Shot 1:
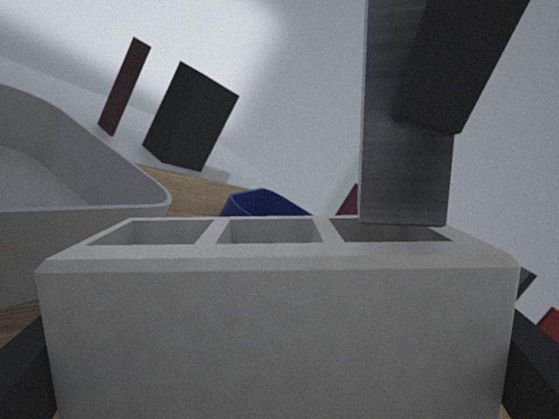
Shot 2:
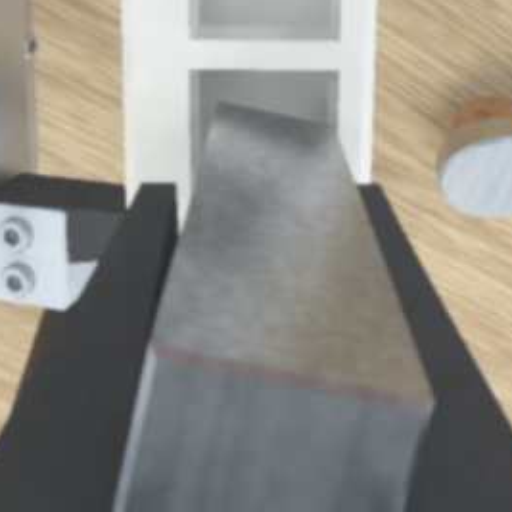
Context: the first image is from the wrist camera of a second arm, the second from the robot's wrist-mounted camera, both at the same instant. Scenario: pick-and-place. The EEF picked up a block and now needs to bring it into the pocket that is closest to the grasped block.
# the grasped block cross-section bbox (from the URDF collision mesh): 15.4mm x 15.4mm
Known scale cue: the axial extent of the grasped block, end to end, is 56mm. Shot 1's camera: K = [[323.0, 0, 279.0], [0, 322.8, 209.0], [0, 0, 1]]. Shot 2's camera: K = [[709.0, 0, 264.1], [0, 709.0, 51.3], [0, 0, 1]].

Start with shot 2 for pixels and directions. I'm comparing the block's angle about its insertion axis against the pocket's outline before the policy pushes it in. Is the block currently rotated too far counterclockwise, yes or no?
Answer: No.
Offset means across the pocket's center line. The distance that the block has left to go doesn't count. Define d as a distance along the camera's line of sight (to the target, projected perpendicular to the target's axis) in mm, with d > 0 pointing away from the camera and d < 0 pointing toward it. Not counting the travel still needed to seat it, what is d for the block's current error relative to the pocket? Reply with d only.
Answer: 3
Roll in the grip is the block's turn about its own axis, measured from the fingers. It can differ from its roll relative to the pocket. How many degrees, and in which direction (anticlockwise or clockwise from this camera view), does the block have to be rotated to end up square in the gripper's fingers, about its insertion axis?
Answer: 12°, anticlockwise
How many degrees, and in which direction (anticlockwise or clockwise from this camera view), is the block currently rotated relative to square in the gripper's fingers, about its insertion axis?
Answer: 12°, clockwise
